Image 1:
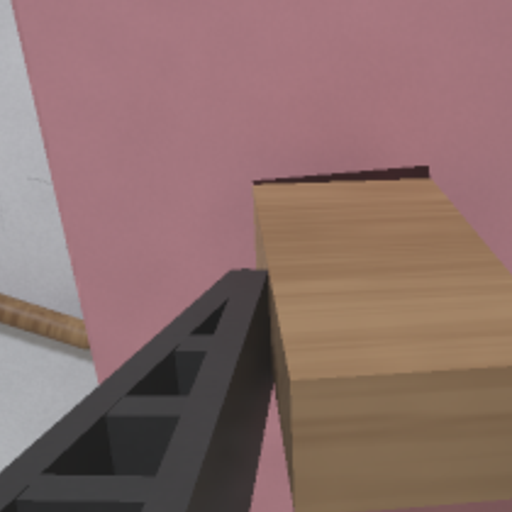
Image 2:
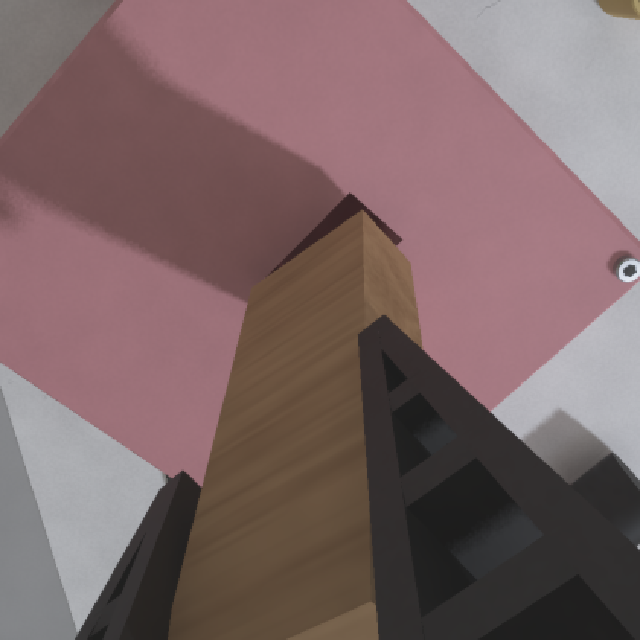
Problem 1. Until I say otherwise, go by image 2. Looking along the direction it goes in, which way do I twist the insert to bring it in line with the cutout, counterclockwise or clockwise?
Twist it 6° counterclockwise.
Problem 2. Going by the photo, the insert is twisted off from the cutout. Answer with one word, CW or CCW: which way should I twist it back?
CCW
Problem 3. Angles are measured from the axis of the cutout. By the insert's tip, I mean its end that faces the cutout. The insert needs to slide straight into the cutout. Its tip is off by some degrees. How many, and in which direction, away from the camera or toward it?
6 degrees, toward the camera.
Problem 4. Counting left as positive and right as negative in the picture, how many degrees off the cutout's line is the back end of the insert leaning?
9°
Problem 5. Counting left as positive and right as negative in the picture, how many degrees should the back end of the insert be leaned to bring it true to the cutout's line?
-9°
